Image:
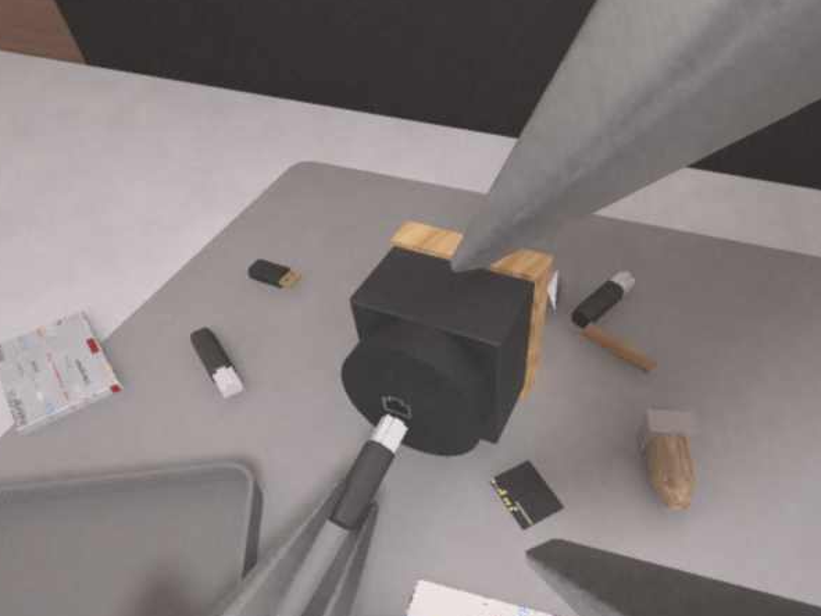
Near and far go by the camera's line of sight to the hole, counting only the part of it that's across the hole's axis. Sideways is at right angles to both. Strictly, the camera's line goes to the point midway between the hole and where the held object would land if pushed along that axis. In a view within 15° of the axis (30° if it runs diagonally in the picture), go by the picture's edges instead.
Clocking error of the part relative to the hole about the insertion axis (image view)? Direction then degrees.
CW 39 deg

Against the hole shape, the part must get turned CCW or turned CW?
CCW

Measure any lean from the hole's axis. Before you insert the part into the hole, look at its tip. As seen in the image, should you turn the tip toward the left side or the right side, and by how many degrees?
The right side, 3 degrees

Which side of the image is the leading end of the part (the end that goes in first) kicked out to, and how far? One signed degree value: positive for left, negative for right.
3°

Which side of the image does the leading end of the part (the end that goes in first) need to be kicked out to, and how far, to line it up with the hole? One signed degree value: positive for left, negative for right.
-3°

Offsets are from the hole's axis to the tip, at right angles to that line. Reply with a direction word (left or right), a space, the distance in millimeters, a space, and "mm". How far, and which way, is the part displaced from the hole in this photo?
right 3 mm

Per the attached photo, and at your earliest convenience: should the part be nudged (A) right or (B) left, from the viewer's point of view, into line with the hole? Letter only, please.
B

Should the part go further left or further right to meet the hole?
left

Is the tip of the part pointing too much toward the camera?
Yes

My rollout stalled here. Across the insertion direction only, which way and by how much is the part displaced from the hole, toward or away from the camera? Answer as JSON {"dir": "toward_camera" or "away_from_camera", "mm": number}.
{"dir": "away_from_camera", "mm": 4}

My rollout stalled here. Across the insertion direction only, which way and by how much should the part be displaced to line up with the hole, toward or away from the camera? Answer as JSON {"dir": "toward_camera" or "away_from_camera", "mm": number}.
{"dir": "toward_camera", "mm": 4}

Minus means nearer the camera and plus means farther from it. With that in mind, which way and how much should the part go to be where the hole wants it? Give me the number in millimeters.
-4 mm
